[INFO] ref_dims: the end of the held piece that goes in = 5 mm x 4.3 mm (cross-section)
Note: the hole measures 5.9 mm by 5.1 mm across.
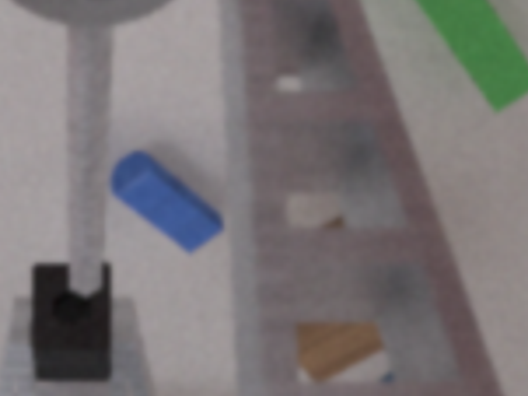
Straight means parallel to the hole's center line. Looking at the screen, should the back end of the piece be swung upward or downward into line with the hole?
downward
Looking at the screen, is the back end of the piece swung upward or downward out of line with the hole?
upward
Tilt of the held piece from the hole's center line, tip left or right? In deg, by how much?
Left, 0.6°
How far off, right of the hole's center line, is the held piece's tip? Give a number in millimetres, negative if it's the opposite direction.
+2.2
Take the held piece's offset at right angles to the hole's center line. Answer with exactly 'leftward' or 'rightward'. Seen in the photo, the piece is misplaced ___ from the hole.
rightward
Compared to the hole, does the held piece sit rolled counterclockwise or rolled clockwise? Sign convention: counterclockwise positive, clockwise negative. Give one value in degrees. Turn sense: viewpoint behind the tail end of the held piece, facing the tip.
0.0
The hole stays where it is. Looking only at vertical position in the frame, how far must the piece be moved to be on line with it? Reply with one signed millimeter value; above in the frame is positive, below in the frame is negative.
+0.8 mm
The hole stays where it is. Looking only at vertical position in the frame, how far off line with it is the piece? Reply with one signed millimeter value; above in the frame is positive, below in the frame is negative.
-0.8 mm
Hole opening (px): (71, 305)
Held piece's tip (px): (85, 280)
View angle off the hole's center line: 14.7°
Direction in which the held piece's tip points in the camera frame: [-0.04, 0.61, 0.79]
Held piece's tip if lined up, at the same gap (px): (70, 274)
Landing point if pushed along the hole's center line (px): (85, 311)
